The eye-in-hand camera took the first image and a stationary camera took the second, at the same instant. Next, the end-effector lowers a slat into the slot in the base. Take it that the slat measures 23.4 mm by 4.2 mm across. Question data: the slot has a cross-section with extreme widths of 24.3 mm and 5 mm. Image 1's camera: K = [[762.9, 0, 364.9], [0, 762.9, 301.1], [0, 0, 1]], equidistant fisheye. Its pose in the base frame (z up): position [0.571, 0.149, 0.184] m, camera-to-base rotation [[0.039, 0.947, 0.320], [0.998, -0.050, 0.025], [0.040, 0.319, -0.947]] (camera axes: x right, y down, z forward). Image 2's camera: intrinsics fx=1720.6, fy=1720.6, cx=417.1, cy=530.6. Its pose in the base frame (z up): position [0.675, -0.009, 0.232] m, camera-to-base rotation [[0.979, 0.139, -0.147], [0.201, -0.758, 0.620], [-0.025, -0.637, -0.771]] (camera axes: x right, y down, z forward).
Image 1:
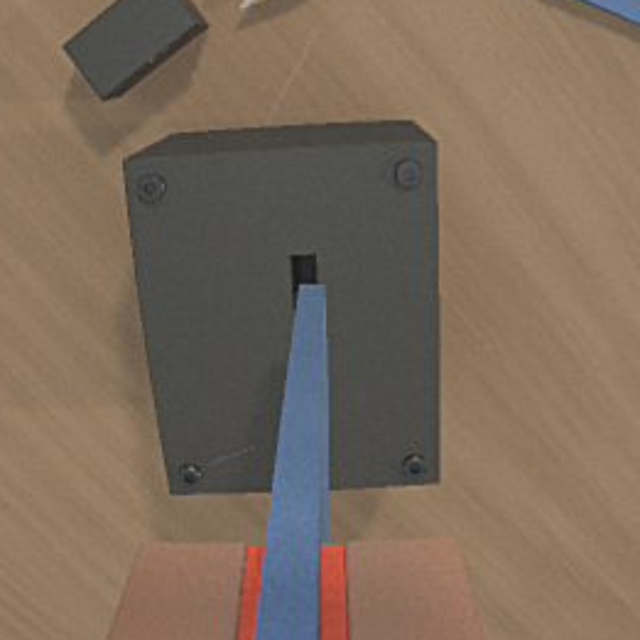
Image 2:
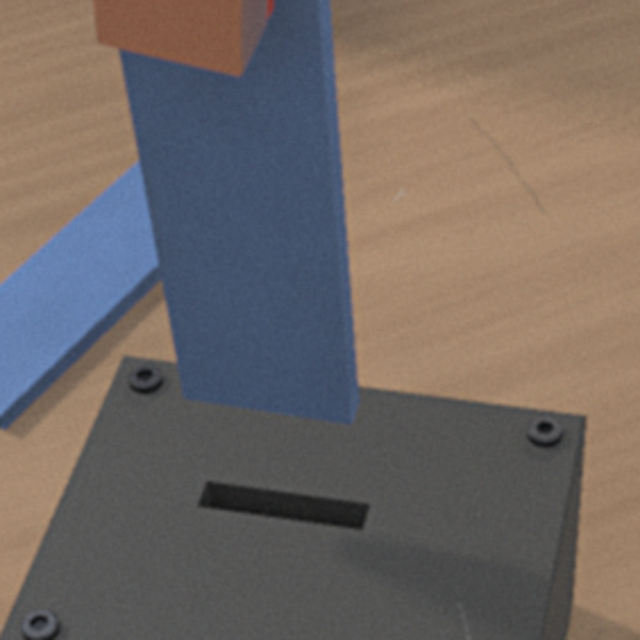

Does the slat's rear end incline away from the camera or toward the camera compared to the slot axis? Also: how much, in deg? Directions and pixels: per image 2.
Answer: 0.0°
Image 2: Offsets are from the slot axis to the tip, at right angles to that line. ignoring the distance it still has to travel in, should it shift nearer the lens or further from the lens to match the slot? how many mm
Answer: nearer the lens, 2 mm
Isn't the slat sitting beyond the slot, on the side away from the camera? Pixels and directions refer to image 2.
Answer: Yes
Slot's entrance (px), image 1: (307, 315)
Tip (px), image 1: (314, 350)
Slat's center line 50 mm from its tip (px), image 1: (305, 525)
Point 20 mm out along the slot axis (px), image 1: (303, 356)
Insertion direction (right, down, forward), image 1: [-0.04, -0.32, 0.95]
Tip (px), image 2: (271, 401)
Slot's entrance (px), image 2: (283, 505)
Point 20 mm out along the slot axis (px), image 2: (270, 407)
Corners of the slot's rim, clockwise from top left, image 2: (206, 480), (370, 503), (362, 530), (196, 506)
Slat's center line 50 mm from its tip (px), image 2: (231, 91)
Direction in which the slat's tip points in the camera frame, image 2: [0.03, 0.64, 0.77]
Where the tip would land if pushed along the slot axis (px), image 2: (283, 494)
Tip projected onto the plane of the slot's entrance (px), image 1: (316, 312)
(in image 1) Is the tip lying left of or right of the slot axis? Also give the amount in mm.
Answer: Right, 2 mm
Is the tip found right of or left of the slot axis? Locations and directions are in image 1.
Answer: Right
